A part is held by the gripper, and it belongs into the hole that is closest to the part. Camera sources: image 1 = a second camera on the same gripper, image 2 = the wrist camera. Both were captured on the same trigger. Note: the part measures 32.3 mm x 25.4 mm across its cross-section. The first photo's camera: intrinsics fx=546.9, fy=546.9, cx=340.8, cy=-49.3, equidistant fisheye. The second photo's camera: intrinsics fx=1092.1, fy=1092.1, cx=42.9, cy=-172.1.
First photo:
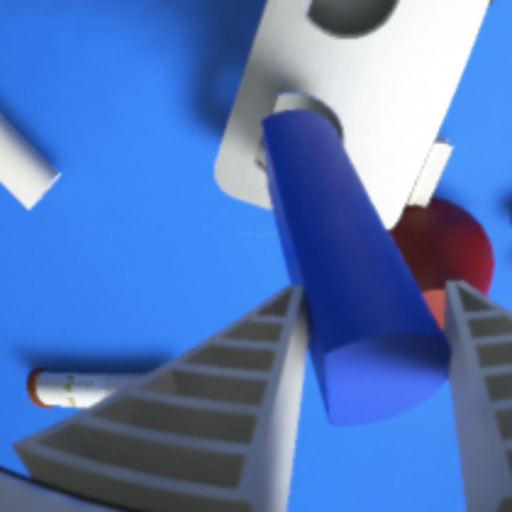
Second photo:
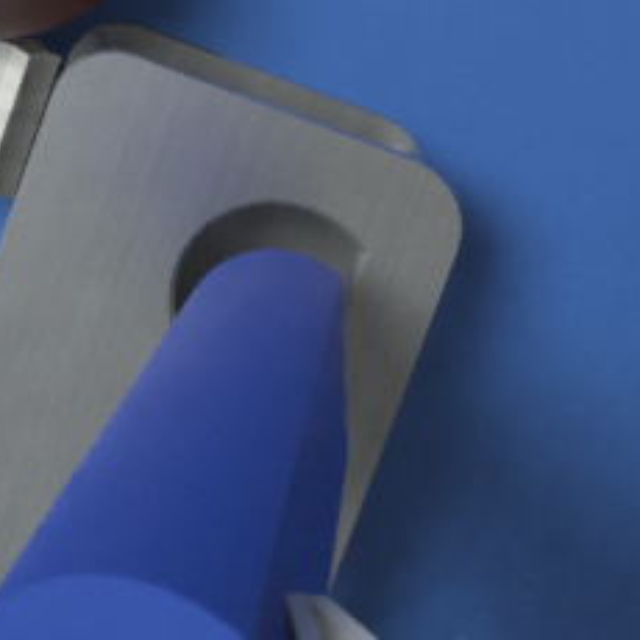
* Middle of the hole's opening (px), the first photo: [293, 138]
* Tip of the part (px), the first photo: [292, 152]
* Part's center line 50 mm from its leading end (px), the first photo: [325, 251]
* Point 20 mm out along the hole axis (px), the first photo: [290, 163]
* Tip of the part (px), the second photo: [282, 358]
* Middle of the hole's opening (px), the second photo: [276, 307]
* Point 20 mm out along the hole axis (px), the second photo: [289, 367]
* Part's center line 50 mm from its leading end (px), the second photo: [227, 521]
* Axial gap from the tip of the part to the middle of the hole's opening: 14 mm
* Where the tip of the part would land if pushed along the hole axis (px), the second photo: [273, 316]
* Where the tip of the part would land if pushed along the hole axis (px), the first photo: [294, 135]
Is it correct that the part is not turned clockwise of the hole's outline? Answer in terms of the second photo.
Yes
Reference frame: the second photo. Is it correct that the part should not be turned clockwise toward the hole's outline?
No
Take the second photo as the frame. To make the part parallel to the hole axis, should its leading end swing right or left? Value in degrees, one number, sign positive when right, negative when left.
-11
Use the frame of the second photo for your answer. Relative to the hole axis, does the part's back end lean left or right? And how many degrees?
Left, 11°
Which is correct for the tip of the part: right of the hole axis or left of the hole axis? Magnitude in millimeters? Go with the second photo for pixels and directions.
Left, 1 mm
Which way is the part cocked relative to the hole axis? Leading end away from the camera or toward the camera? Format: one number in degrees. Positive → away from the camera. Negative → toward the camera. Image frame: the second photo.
+9
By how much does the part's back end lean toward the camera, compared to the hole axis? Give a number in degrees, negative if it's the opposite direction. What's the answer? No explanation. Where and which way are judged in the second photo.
+9
